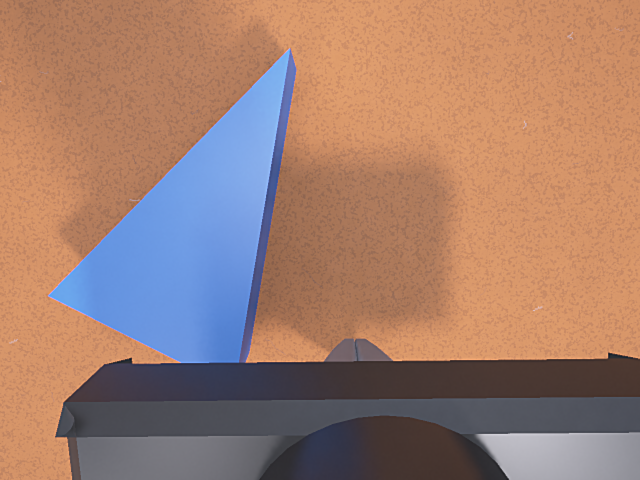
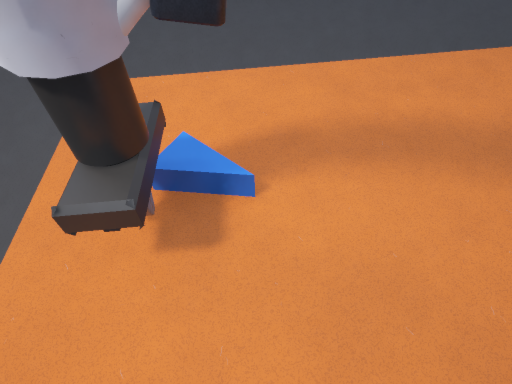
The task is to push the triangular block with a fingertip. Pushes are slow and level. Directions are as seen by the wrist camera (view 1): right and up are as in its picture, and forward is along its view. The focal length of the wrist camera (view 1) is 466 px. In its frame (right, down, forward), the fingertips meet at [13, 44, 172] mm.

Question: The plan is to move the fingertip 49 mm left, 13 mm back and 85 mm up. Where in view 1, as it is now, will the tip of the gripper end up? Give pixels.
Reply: [214, 118]

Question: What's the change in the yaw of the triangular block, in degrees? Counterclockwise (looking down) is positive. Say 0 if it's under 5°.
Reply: 32

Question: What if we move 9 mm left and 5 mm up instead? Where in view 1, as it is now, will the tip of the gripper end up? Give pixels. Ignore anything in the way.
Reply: [330, 346]

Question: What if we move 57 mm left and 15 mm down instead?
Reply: [199, 398]
